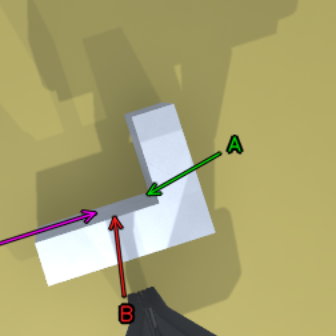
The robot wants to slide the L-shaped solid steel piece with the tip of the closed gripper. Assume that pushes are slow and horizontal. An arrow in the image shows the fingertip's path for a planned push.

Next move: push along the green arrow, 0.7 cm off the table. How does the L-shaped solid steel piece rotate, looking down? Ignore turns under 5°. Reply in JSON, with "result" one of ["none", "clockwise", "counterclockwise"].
{"result": "none"}

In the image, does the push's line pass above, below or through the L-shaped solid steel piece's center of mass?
Through it

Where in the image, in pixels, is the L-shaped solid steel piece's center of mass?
(134, 202)

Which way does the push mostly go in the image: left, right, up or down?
left

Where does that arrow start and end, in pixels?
From (219, 153) to (148, 194)
